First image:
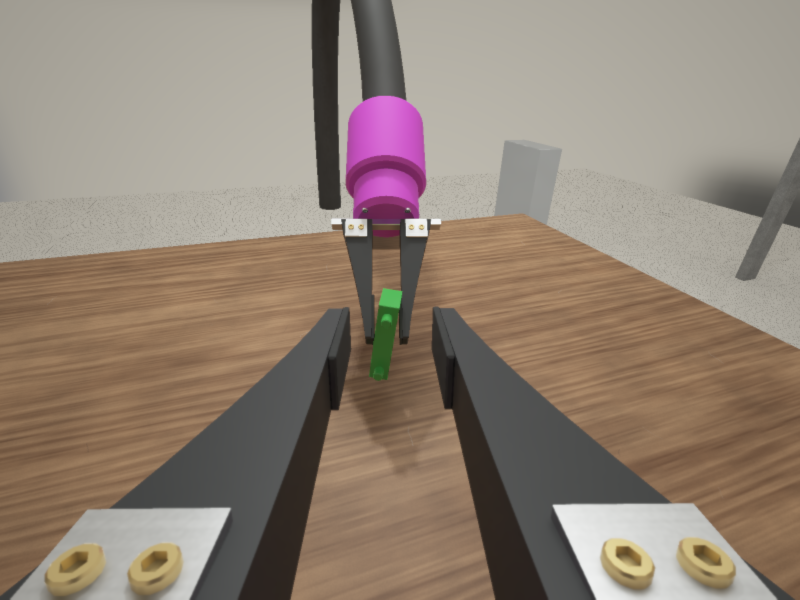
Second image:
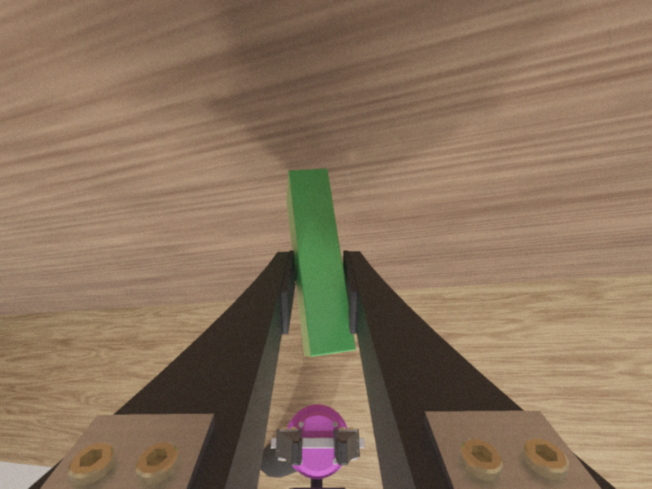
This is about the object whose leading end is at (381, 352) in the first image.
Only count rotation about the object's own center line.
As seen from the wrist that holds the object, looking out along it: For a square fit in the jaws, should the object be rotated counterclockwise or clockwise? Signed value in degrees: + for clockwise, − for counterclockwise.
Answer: 7
